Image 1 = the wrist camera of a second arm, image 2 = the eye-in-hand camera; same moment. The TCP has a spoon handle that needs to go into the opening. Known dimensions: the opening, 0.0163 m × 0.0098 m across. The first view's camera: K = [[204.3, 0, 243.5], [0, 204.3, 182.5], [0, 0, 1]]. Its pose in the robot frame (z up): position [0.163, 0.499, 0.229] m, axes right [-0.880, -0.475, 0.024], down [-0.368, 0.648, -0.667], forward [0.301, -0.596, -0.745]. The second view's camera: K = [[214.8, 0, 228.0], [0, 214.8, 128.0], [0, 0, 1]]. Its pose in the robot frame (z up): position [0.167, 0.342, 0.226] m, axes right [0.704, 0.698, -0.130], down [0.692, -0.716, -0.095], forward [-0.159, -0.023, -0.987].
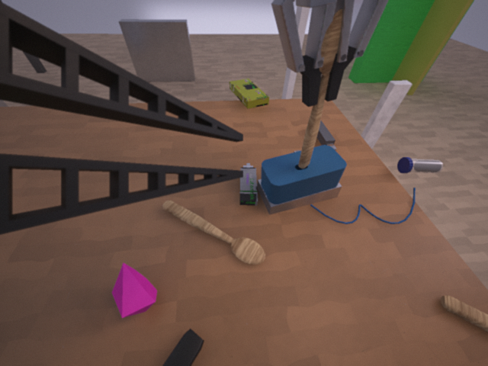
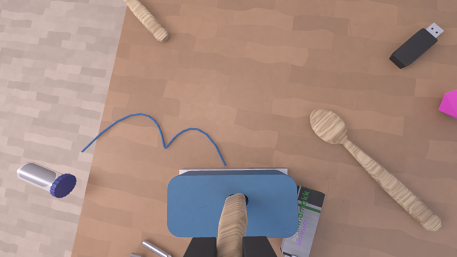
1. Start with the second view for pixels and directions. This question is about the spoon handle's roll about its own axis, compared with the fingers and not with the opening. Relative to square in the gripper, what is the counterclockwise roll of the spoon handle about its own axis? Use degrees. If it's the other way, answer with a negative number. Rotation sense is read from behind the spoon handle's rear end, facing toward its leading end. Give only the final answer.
+20
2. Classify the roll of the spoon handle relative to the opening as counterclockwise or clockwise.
Counterclockwise
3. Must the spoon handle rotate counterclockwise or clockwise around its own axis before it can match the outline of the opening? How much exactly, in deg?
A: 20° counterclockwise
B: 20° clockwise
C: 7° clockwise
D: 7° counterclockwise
B
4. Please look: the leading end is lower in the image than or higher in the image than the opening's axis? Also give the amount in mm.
Higher, 1.4 mm
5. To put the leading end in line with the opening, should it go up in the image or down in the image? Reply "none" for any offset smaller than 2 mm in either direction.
none
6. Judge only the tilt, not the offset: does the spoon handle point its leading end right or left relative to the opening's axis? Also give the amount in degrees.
0°
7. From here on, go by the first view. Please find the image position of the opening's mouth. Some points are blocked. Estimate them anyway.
(301, 166)
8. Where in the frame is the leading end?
(303, 166)
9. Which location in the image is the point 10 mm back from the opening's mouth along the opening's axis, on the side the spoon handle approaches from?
(302, 160)
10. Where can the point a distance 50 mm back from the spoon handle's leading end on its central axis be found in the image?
(311, 131)
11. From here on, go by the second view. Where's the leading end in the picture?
(235, 199)
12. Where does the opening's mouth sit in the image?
(237, 200)
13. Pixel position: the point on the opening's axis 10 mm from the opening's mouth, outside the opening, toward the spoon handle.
(237, 204)
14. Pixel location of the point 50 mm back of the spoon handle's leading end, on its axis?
(233, 220)
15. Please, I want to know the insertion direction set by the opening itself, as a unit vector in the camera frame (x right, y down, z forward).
[0.06, 0.10, 0.99]
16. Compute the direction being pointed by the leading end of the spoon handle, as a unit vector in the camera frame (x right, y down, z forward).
[0.06, 0.10, 0.99]
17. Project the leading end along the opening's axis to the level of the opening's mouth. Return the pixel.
(235, 198)
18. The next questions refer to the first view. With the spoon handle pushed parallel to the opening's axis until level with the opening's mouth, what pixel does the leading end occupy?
(303, 167)
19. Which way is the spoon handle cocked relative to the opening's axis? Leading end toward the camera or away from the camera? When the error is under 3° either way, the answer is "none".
none
